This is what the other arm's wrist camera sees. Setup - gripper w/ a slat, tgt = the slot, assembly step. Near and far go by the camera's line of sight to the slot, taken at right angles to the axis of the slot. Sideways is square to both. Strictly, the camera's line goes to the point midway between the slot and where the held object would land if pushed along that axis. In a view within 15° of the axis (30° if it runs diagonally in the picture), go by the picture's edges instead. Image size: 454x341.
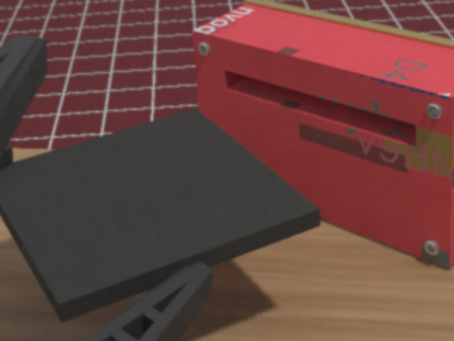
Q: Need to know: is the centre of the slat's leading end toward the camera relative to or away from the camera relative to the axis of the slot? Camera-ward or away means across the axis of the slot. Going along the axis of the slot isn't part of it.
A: Away

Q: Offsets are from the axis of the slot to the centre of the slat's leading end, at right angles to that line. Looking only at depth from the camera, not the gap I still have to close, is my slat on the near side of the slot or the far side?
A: It's on the far side.

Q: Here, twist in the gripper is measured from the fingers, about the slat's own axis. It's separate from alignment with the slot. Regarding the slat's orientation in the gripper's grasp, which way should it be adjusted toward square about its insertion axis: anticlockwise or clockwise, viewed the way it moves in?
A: Clockwise

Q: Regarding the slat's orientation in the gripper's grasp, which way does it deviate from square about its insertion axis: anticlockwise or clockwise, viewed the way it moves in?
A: Anticlockwise

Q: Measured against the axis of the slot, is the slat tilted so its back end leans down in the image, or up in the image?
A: Up

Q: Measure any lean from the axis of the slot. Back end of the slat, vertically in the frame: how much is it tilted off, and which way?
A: 14°, up

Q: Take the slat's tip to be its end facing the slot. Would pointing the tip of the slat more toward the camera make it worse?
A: Yes

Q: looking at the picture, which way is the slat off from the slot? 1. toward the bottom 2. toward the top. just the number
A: 1

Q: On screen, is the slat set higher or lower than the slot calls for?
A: lower
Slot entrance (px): (312, 105)
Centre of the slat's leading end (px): (251, 160)
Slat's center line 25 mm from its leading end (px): (177, 184)
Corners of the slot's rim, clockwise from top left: (224, 69), (416, 125), (415, 147), (225, 89)
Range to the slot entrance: 29.4 cm
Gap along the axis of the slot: 32 mm
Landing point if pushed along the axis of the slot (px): (312, 118)
